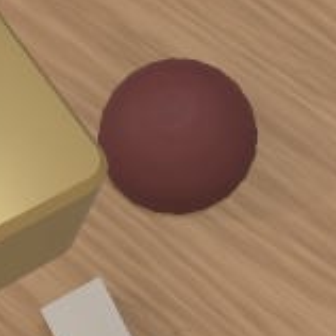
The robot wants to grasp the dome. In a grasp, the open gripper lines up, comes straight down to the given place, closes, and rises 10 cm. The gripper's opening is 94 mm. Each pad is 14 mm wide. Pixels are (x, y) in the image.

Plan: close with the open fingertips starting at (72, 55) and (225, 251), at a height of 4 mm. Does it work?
Yes.
